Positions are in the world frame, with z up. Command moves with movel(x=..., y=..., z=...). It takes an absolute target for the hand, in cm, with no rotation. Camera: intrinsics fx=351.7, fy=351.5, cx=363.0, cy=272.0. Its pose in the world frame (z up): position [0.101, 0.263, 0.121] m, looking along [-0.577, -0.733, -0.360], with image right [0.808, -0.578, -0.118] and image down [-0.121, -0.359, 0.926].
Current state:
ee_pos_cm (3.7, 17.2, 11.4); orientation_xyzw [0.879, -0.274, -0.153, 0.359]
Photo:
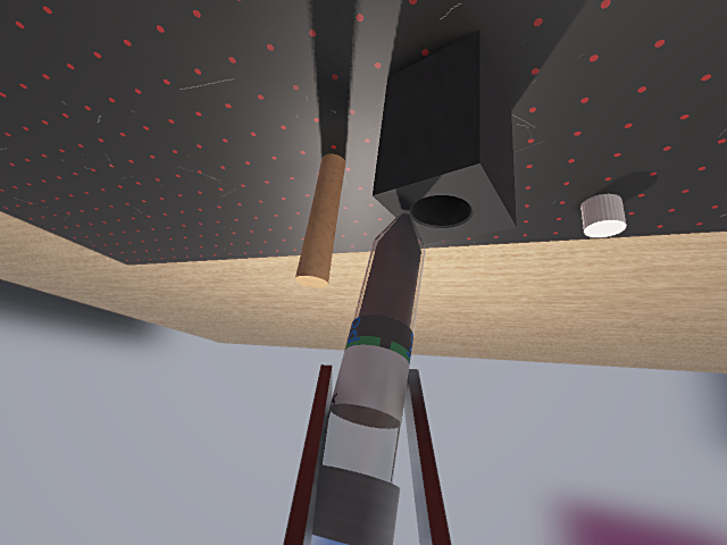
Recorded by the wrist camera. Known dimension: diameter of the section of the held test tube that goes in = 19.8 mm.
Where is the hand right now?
(3.7, 17.2, 11.4)

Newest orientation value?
[0.879, -0.274, -0.153, 0.359]

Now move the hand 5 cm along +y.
movel(x=3.7, y=22.2, z=11.4)

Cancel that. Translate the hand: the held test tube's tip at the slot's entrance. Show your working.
Now at (3.7, 17.2, 11.4)
Move by (1.2, -0.7, -0.2)
x: 3.7 + 1.2 = 4.9
y: 17.2 - 0.7 = 16.5
z: 11.4 - 0.2 = 11.2
Final answer: movel(x=4.9, y=16.5, z=11.2)
